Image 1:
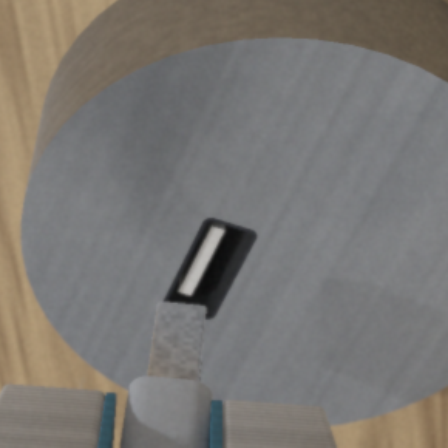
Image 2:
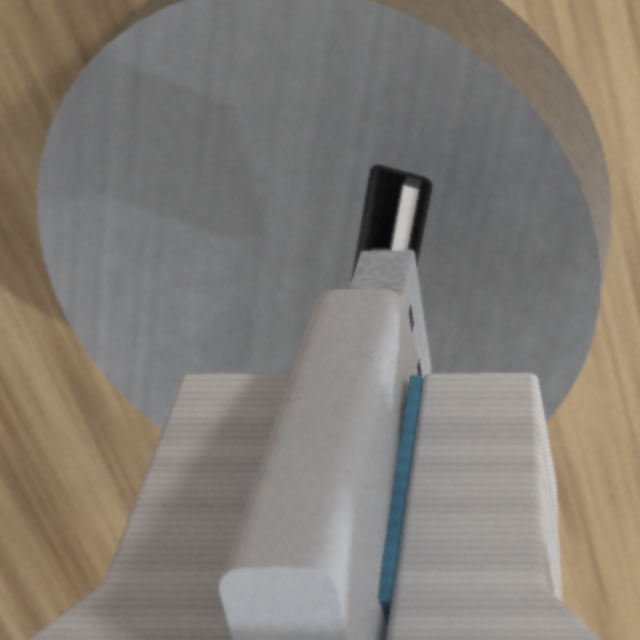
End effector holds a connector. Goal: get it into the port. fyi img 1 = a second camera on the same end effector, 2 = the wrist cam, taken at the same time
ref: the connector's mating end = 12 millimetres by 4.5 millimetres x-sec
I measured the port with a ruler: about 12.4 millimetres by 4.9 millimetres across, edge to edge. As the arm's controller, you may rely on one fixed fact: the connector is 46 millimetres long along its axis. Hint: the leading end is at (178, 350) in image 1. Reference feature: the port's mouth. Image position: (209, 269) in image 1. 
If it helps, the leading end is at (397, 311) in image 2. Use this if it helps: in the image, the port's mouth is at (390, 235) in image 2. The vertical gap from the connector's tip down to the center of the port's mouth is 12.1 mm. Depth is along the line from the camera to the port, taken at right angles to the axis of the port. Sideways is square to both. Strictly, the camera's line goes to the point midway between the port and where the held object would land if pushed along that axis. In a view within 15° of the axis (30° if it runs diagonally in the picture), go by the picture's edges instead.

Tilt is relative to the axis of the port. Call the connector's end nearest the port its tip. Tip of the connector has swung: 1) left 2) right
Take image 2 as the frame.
1

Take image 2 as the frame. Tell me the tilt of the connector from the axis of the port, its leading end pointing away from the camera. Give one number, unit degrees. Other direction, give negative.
-1

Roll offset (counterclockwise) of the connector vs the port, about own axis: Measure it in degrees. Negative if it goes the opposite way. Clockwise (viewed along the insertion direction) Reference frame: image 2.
17

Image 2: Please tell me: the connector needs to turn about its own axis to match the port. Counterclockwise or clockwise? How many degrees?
Clockwise, 17°
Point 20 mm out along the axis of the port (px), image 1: (202, 429)
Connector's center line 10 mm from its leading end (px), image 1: (168, 433)
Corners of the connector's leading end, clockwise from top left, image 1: (157, 299), (206, 304), (198, 399), (151, 394)
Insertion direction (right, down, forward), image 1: [0.03, -0.51, 0.86]
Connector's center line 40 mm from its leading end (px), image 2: (315, 620)
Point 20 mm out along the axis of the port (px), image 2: (346, 343)
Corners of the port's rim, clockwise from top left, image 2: (375, 167), (429, 182), (406, 300), (354, 287)
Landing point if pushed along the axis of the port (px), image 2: (421, 248)
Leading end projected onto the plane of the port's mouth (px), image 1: (184, 258)

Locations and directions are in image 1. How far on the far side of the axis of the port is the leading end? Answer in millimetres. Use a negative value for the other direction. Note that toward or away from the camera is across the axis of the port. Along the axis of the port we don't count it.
-1.4

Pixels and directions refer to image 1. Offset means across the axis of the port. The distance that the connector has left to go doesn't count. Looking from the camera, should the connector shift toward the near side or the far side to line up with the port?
Far side
